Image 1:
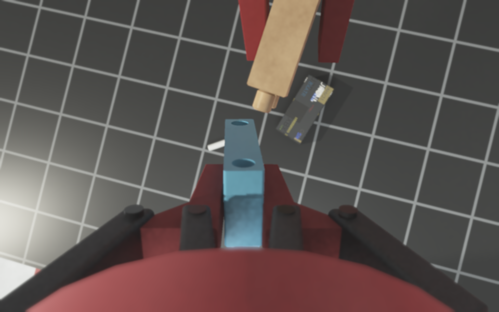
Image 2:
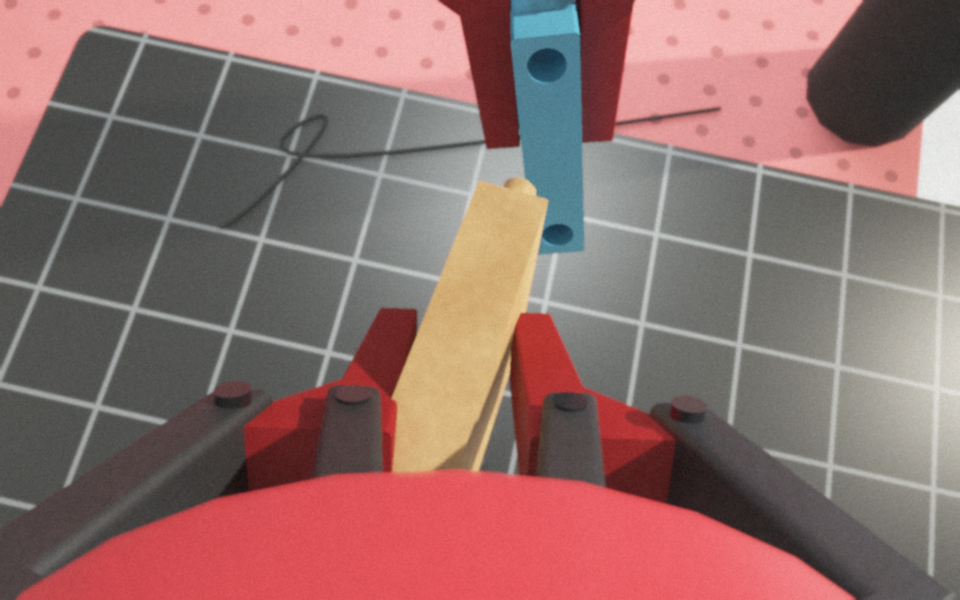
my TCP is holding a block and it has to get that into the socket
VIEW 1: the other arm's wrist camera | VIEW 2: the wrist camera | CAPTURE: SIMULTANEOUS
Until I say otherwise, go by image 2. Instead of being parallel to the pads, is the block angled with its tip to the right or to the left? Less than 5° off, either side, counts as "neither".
Right
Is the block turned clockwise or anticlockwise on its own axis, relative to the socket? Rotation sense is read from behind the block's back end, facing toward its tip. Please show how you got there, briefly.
Across its tip, its midline runs from [498, 243] to [525, 251]
Matched to the socket, that would run from [498, 244] to [525, 249]
So it's rolled about 11° clockwise
Answer: Clockwise
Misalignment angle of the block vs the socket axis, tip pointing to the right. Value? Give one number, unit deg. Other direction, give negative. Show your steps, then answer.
Tip at [512, 247]
30 mm back along its center line: [463, 386]
If it were straight, that would be at [514, 377]
The difference has a component of 53.8 px to the left
At about 5.88 px/mm, that's 53.8 / 5.88 = 9.1 mm
Its back end leans asin(9.1 / 30) = 18° that way, so its tip points to the right
Answer: 18
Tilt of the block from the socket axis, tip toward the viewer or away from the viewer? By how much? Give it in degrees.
10° toward
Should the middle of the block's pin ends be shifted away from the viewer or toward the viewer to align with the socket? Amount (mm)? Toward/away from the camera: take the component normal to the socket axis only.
15.2 mm toward
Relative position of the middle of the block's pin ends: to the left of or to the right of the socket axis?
Left
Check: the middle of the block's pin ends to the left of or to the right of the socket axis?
Left
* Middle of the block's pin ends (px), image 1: [265, 108]
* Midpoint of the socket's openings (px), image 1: [241, 140]
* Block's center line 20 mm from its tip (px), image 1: [284, 52]
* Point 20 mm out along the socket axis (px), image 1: [241, 77]
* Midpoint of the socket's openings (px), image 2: [552, 160]
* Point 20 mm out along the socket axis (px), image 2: [558, 239]
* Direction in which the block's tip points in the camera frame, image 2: [0.30, -0.84, 0.45]
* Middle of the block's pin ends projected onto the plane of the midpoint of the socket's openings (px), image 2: [511, 223]
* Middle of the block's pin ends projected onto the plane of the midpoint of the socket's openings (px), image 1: [264, 126]
